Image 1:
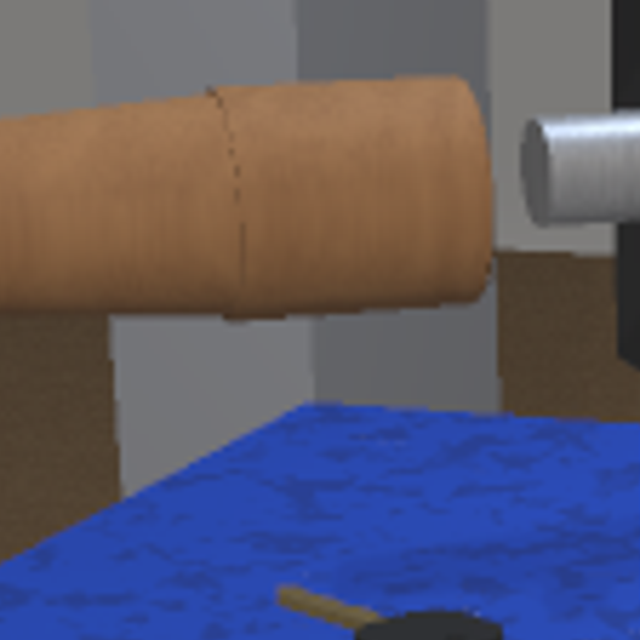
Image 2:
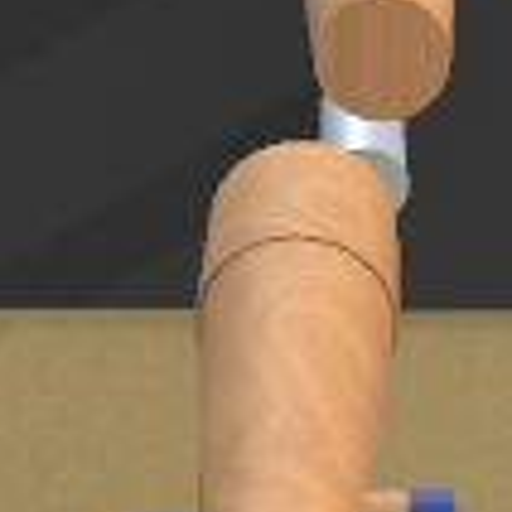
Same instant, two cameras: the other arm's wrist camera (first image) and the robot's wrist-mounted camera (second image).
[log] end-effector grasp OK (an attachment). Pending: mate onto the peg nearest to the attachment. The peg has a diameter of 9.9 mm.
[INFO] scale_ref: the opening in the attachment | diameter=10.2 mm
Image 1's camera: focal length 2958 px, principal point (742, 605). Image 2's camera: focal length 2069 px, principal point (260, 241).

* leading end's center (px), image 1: (465, 190)
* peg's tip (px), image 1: (536, 172)
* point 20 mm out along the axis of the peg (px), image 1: (320, 186)
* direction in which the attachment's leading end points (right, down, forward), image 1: [0.94, -0.11, 0.33]
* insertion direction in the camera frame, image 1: [0.93, -0.11, 0.34]
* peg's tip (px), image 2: (364, 187)
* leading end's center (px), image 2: (303, 224)
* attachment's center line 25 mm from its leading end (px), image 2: (296, 335)
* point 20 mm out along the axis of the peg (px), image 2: (367, 270)
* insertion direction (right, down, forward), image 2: [0.03, -0.46, 0.89]
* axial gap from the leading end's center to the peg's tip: 4.8 mm
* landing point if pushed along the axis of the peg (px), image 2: (304, 205)
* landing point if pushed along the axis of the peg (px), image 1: (514, 187)

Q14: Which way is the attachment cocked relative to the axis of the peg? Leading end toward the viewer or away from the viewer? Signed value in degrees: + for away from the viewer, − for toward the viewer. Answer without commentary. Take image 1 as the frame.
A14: -1

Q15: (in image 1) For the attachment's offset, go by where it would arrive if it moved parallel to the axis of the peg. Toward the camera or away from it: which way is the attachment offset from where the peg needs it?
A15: Away

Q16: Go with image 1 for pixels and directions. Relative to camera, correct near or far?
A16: Near

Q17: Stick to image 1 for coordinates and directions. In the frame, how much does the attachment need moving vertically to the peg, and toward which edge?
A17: 1.2 mm, toward the top edge

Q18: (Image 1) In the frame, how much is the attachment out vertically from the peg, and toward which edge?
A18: 1.2 mm, toward the bottom edge

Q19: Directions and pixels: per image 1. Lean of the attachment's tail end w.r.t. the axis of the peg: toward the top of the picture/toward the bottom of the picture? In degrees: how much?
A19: 0°

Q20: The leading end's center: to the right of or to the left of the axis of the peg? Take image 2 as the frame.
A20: left

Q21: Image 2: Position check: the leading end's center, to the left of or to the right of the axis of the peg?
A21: left
